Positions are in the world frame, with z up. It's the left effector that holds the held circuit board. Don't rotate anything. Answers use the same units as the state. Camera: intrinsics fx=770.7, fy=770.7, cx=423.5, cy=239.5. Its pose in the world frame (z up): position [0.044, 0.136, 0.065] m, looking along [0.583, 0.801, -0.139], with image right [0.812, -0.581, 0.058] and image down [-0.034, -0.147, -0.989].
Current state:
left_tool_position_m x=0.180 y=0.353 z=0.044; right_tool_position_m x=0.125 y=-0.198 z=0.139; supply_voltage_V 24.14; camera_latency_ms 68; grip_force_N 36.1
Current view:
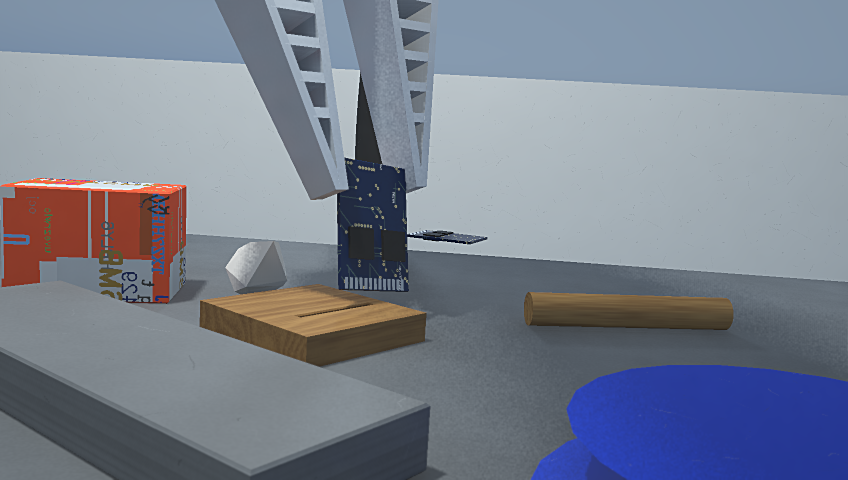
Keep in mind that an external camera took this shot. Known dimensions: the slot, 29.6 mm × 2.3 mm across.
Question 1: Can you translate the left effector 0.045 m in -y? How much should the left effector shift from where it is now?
x=0.000 y=-0.045 z=0.000
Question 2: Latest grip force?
36.1 N
